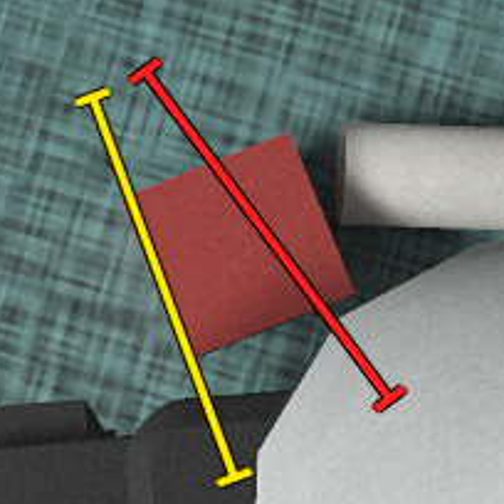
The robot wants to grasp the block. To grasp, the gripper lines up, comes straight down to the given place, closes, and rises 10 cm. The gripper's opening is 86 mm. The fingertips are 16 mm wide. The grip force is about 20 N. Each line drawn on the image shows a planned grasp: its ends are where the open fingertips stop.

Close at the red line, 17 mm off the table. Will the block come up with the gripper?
Yes.
